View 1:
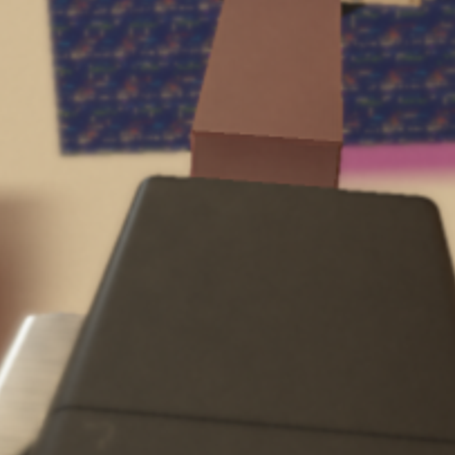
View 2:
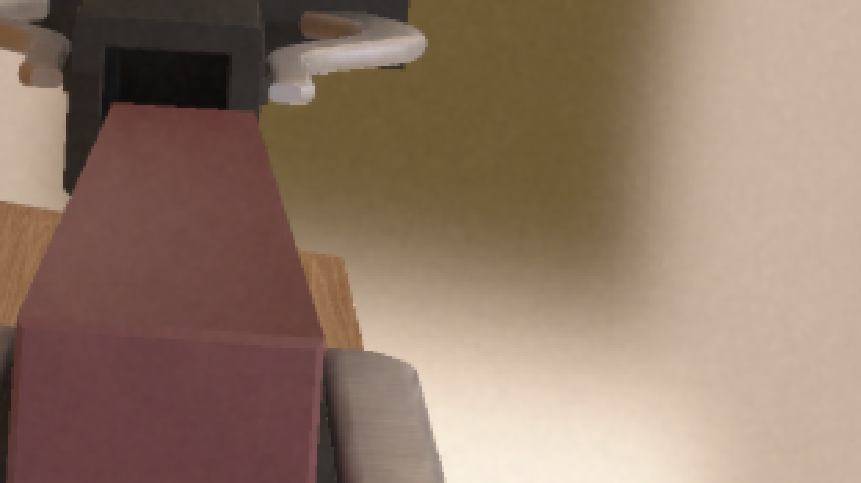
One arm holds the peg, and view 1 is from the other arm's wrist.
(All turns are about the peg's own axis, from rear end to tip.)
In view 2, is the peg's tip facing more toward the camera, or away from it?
away
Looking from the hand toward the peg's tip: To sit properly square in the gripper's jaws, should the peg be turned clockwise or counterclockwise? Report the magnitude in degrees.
0.0°
